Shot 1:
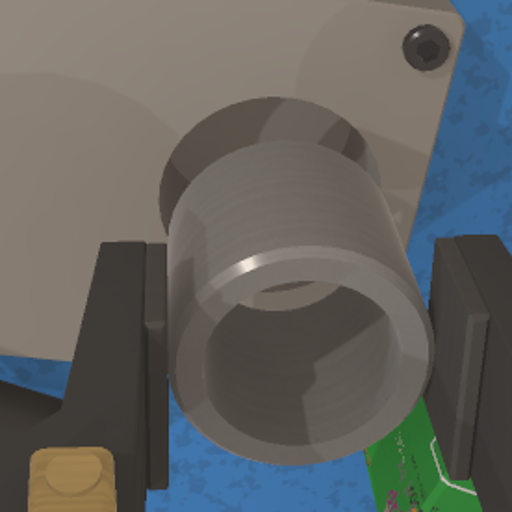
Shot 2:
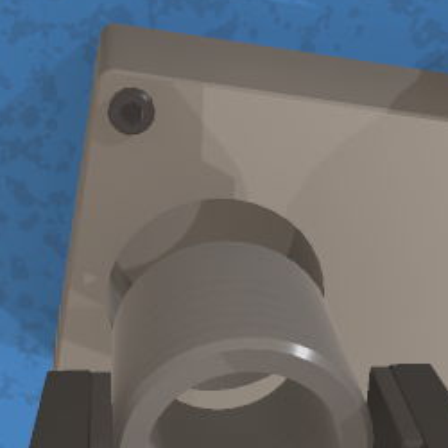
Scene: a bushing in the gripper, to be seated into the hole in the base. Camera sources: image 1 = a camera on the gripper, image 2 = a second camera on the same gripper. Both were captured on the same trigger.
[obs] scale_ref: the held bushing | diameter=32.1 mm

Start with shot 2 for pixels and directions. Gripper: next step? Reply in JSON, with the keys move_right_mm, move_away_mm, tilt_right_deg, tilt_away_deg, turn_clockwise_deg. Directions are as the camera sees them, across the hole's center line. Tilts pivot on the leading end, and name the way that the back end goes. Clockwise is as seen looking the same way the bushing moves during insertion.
{"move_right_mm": 0.3, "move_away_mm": -0.1, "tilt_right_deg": 0, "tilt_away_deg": 0, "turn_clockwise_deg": 0}
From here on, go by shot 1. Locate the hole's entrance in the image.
(270, 198)
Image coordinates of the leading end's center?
(280, 240)
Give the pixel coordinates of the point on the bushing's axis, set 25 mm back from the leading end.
(301, 360)
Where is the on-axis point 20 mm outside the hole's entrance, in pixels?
(284, 276)
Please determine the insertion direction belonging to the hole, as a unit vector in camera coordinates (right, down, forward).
[-0.06, -0.35, 0.94]
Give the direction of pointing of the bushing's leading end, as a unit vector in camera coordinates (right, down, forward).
[-0.05, -0.35, 0.93]
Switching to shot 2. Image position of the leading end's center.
(221, 340)
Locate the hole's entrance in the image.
(215, 298)
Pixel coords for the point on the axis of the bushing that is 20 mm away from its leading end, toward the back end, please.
(238, 425)
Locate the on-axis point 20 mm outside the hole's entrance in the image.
(229, 371)
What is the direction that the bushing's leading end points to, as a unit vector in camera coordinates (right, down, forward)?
[-0.05, -0.35, 0.93]
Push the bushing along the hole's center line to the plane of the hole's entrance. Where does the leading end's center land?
(214, 299)
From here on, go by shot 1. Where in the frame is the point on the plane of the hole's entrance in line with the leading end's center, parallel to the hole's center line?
(272, 197)
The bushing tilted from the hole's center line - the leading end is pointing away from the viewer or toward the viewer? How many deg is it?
0°
